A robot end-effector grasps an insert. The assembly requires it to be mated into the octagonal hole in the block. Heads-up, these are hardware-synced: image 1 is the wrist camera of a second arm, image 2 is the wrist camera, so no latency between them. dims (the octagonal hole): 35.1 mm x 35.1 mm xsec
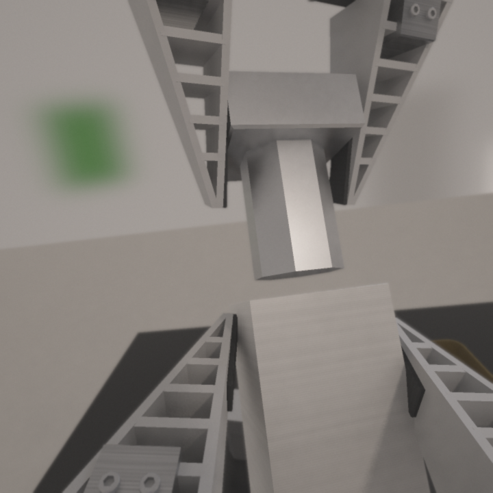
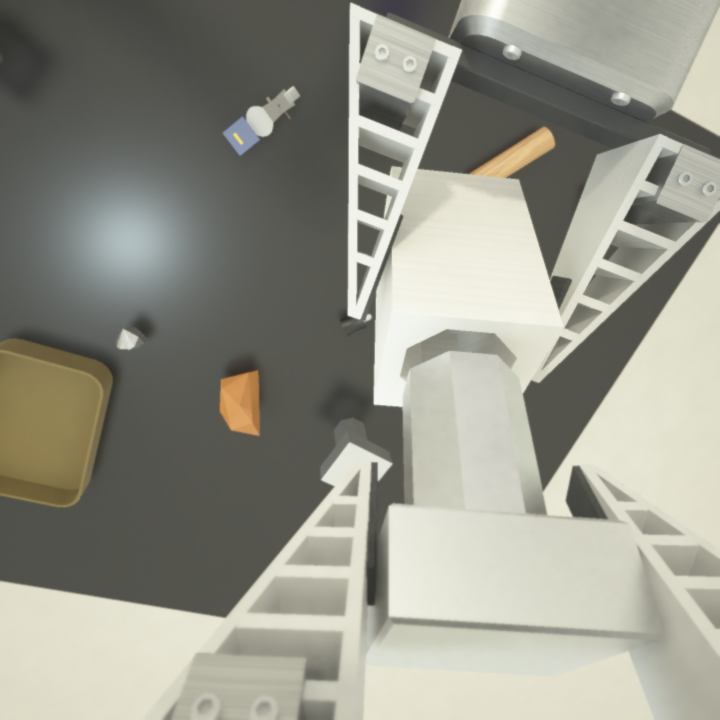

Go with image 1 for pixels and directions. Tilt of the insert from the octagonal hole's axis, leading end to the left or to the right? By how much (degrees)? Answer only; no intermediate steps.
0.3° left

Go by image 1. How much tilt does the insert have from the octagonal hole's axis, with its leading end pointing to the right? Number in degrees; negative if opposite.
-0.3

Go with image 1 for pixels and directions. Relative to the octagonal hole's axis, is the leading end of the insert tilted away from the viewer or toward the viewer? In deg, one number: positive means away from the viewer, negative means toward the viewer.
0.2

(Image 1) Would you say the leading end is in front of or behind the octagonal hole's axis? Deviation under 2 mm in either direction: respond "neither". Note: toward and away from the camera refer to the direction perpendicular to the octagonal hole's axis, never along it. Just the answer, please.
neither
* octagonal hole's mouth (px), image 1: x=301, y=294
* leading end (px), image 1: x=298, y=274
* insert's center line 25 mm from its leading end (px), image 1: x=289, y=214
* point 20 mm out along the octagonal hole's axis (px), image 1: x=293, y=246
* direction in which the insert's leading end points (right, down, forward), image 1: [0.12, 0.98, -0.17]
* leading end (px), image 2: x=459, y=387
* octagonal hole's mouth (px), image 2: x=456, y=367
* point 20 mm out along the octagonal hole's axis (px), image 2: x=462, y=420
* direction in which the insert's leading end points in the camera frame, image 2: [0.04, -0.77, 0.63]
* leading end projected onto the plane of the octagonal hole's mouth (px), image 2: x=456, y=366
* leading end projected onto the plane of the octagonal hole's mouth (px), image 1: x=301, y=294
